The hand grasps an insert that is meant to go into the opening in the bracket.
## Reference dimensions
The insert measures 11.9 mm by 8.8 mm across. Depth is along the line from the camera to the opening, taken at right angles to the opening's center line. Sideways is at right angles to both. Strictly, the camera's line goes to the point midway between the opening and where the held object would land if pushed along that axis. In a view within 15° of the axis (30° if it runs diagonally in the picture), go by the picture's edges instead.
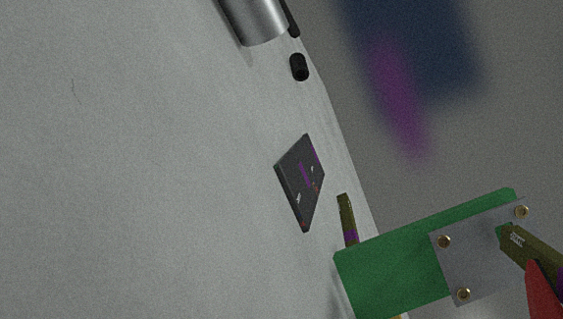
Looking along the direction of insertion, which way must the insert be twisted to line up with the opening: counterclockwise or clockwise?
counterclockwise

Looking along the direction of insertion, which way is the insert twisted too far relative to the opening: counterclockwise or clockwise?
clockwise

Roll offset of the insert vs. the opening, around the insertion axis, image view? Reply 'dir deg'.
cw 21

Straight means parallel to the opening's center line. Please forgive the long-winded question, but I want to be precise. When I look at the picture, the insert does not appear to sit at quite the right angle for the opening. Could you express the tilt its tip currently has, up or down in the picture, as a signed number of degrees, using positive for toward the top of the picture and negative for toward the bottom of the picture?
+4°

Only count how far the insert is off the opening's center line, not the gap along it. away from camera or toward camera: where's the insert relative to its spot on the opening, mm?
toward camera, 3.0 mm

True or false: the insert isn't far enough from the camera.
True

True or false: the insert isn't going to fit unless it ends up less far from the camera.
False

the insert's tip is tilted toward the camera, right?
yes
